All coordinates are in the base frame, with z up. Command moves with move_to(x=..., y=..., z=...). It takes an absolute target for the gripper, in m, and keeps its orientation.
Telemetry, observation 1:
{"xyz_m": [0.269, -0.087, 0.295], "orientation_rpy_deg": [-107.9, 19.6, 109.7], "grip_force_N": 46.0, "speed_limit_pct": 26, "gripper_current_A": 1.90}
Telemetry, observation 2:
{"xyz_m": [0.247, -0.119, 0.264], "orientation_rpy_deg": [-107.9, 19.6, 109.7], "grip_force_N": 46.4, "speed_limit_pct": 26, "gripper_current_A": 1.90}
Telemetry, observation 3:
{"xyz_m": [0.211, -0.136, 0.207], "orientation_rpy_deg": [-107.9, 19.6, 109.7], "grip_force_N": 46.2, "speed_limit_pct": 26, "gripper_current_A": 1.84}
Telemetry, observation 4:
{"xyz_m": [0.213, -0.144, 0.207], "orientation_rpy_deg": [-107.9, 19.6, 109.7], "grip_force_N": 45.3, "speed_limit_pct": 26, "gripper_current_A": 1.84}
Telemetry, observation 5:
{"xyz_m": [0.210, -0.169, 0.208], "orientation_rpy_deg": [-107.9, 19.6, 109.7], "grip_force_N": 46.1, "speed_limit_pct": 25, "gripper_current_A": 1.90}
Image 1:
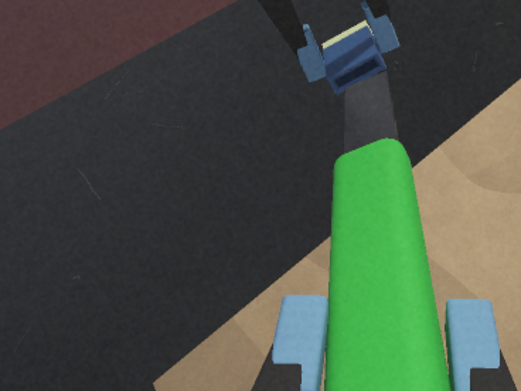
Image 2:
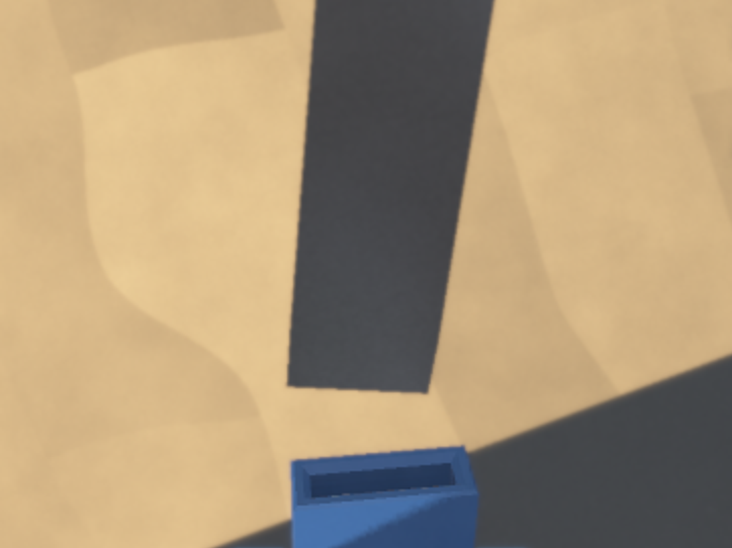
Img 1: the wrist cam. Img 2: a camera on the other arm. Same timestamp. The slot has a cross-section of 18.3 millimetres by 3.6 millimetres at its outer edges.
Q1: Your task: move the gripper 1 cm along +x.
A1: move_to(x=0.220, y=-0.169, z=0.208)
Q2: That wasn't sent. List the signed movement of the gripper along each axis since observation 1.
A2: [-0.059, -0.082, -0.087]
